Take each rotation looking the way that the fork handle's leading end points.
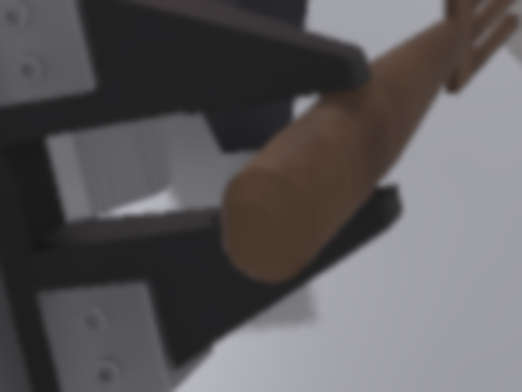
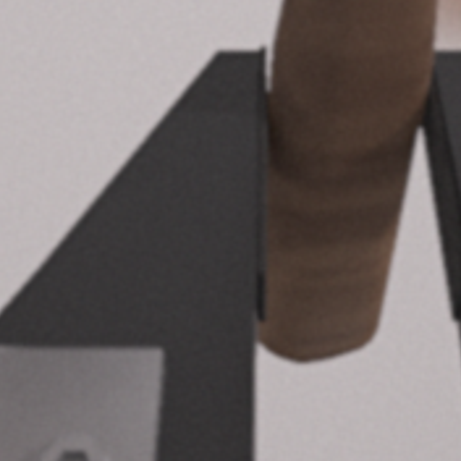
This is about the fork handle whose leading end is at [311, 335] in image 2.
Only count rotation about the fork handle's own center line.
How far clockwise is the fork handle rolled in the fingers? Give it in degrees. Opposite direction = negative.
-13.7
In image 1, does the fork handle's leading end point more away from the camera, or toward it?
toward
